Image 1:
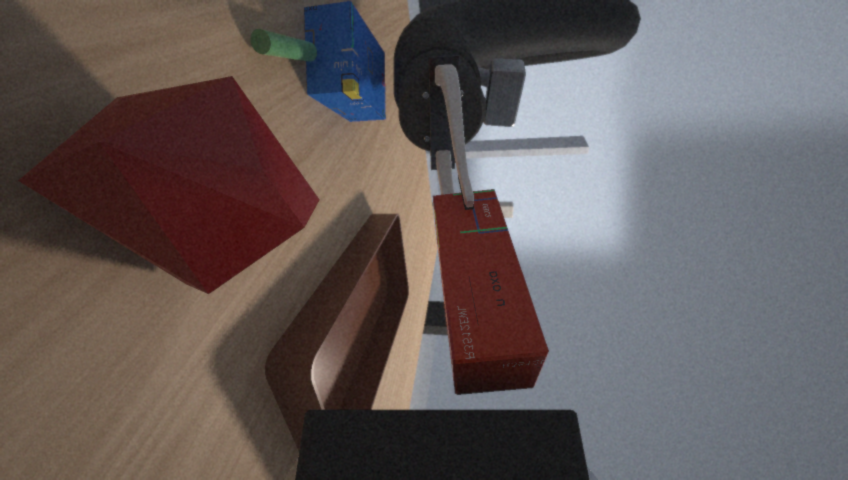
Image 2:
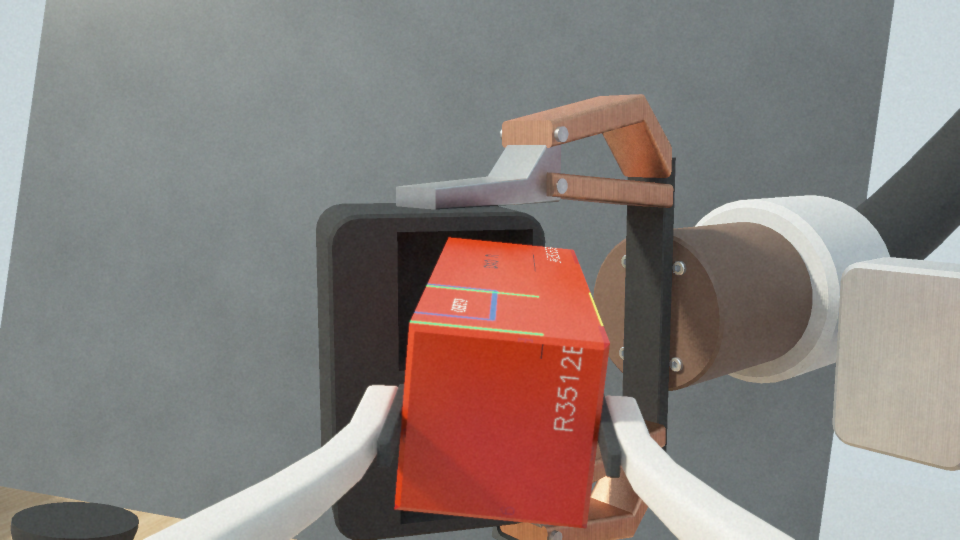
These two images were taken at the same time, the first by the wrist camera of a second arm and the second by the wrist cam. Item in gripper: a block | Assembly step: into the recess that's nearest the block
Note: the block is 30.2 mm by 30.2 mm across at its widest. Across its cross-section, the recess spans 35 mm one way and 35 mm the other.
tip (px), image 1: [497, 377]
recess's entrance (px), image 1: [495, 409]
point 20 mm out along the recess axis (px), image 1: [490, 349]
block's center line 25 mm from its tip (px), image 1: [484, 313]
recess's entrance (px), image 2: [466, 299]
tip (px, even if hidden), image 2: [505, 303]
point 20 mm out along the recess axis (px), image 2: [486, 313]
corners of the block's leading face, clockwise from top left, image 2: [452, 241], [569, 252], [556, 364], [442, 353]
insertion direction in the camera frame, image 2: [-0.26, -0.13, 0.96]
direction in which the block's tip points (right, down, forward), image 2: [0.02, -0.19, 0.98]
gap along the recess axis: 9.8 mm
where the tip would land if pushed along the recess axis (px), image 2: [494, 297]
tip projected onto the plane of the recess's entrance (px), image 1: [500, 409]
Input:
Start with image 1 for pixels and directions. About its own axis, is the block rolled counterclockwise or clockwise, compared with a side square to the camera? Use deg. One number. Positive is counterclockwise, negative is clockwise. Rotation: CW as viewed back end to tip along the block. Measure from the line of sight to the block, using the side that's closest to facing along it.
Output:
+8
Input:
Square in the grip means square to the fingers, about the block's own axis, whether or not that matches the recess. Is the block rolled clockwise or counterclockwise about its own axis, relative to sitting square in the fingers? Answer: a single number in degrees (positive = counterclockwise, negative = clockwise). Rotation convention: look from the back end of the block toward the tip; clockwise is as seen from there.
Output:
-3
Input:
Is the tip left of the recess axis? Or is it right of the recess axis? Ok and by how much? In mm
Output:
1.8 mm right
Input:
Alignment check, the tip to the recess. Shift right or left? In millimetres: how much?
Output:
1.8 mm left
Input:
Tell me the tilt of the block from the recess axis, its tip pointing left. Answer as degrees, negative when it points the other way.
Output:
-6
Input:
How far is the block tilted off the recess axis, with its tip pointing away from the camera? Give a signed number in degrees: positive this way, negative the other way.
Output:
-16
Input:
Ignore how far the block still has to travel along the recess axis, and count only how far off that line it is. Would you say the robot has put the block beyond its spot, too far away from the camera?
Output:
No
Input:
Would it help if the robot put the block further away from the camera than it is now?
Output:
Yes
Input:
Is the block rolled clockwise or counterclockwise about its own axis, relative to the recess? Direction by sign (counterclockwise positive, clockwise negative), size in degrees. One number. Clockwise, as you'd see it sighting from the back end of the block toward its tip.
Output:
-5
